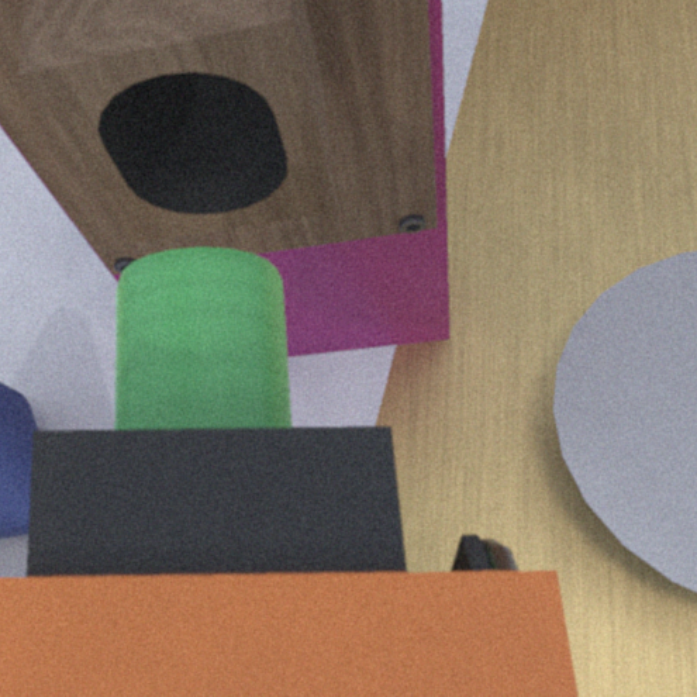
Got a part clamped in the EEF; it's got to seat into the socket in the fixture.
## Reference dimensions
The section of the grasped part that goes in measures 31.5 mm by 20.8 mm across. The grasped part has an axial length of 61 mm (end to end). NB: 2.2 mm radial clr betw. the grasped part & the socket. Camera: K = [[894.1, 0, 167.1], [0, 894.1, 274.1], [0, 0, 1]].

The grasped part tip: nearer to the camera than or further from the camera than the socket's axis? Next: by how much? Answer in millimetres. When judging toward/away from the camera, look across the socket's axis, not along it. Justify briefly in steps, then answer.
Tip at (197, 294), socket at (196, 151)
Gap along the axis ≈ 25.0 mm
Pushed straight in, it lands at (193, 138)
Its miss has a component of 13.4 px nearer to the camera
Scale that way ≈ 4.05 px/mm
Offset = 13.4 / 4.05 = 3.3 mm
So: nearer, 3.3 mm

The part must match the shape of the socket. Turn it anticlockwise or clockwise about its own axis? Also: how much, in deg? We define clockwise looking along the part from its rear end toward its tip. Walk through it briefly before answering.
Across its tip, its midline runs from (122, 295) to (273, 293)
Matched to the socket, that would run from (126, 302) to (272, 285)
So it's rolled about 16° clockwise
So: anticlockwise, 16 degrees

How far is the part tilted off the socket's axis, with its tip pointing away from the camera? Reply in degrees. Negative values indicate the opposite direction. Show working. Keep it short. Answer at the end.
If it were straight, the part would be seen about 64° from end-on
It's seen about 69° from end-on
Its rear end leans 69 - 64 = 5° further from the camera, so its tip points nearer to the camera
So: -5
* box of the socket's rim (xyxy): [97, 73, 288, 213]
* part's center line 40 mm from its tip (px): (206, 622)
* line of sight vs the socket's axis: 55 degrees
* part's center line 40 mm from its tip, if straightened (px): (206, 620)
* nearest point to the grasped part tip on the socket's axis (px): (200, 305)
